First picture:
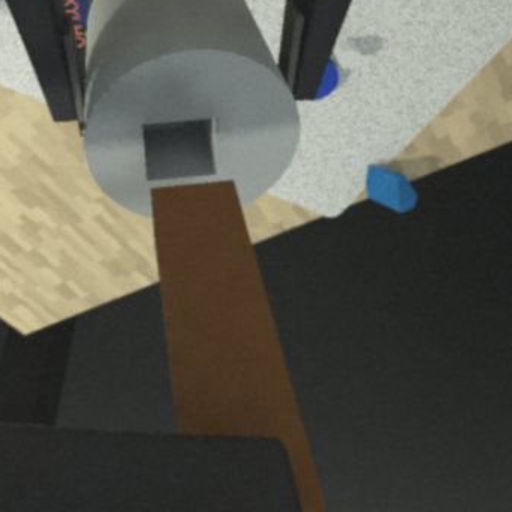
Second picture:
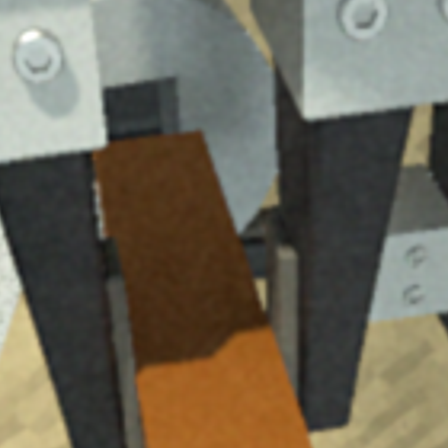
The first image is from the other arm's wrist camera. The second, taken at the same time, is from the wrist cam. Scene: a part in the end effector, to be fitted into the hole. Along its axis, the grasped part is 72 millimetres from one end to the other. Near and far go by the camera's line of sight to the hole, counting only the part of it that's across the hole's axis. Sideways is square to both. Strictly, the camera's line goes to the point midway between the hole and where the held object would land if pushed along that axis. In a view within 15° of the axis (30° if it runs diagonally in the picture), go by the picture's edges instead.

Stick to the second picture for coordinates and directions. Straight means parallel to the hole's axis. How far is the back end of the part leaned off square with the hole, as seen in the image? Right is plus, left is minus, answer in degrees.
-4°

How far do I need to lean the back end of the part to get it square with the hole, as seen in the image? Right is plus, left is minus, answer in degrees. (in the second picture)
4°

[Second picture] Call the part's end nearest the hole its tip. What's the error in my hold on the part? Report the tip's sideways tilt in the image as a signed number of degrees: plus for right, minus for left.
4°
